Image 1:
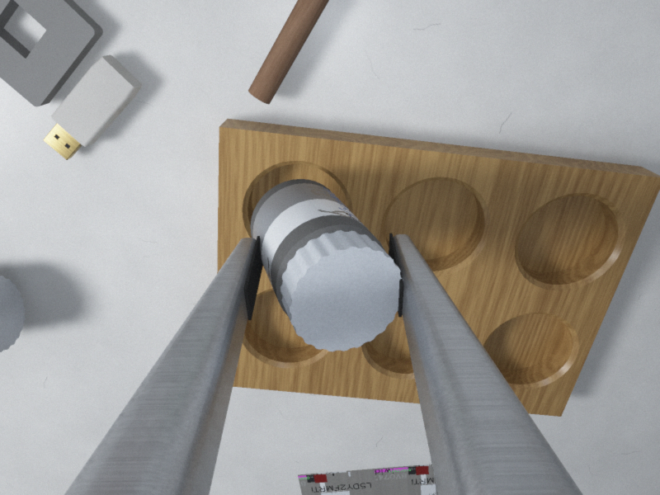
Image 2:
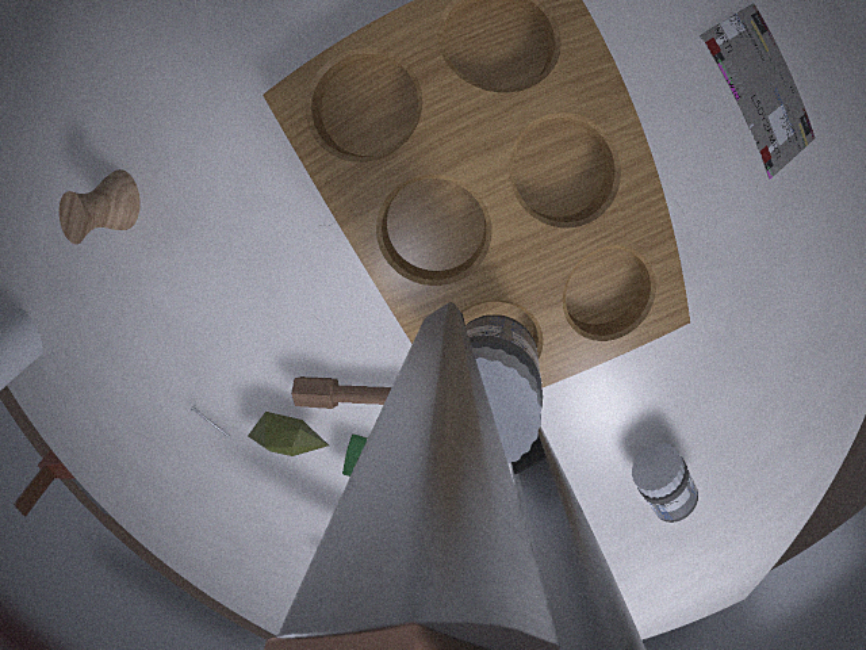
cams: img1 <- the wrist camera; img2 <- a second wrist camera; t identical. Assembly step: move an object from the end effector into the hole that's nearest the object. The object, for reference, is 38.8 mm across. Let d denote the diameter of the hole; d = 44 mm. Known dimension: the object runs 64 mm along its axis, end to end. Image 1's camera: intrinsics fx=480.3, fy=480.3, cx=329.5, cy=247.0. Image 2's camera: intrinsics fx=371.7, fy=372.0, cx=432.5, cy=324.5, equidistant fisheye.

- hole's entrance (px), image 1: [297, 214]
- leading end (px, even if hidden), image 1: [296, 222]
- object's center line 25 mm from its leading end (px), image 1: [313, 247]
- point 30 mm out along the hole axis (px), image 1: [292, 244]
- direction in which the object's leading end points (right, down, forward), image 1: [-0.31, -0.42, 0.85]
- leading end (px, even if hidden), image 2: [494, 356]
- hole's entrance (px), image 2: [493, 346]
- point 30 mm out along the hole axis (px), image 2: [498, 384]
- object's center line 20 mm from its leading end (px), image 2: [490, 370]
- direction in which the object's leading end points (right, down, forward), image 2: [0.23, -0.20, 0.95]
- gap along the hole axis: 0.008 m
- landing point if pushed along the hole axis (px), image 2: [493, 346]
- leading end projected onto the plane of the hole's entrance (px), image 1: [297, 214]
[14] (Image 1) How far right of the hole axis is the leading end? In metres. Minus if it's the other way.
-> 0.000
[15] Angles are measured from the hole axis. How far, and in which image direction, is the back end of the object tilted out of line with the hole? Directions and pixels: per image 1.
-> 18.1° to the right
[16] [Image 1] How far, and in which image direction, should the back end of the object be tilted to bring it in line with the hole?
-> 18.1° to the left
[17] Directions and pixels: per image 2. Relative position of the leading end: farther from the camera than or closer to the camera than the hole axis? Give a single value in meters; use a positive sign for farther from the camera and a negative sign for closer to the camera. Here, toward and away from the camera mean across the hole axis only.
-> 0.000
